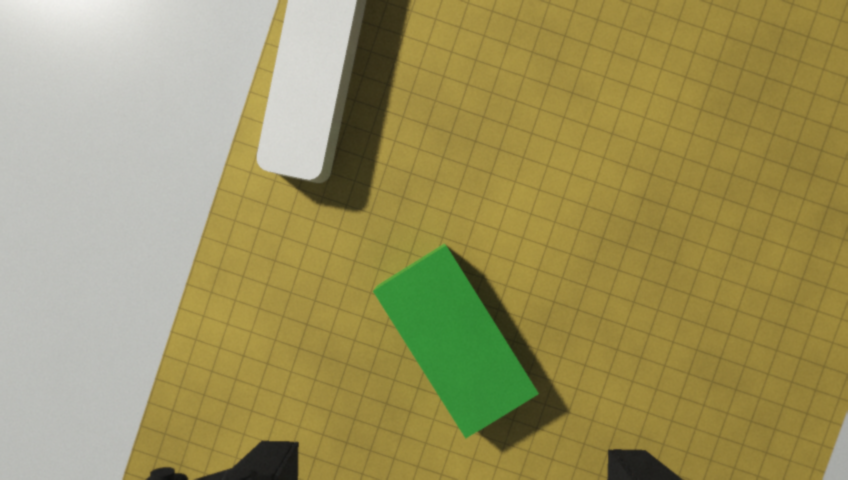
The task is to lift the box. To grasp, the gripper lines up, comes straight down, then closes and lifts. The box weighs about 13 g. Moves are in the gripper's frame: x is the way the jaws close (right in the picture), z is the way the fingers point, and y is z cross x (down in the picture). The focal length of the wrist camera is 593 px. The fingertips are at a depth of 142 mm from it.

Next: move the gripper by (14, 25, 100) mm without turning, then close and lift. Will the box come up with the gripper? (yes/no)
no

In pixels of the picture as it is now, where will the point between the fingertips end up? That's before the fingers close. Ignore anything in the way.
(475, 430)

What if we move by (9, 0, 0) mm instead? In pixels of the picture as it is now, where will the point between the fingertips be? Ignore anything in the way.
(490, 472)

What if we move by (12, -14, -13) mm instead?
(513, 434)

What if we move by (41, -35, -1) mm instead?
(631, 332)
